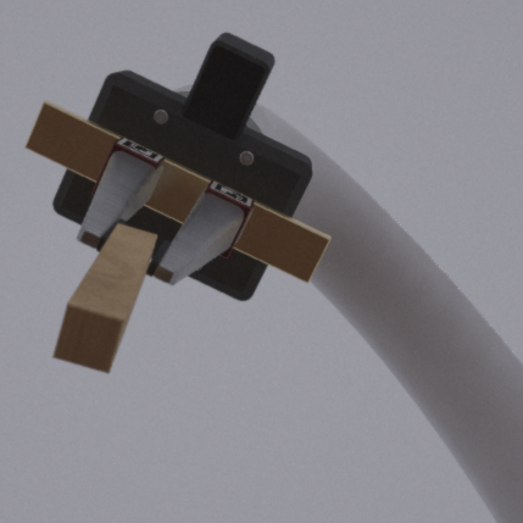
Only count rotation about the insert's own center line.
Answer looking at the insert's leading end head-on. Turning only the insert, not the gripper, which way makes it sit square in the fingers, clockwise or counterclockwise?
Clockwise
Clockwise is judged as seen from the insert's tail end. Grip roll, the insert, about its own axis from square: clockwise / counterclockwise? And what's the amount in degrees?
8.6 degrees clockwise
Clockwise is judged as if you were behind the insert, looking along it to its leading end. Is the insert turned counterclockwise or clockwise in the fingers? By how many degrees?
8.6 degrees clockwise
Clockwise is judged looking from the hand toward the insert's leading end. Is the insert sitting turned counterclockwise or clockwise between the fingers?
Clockwise
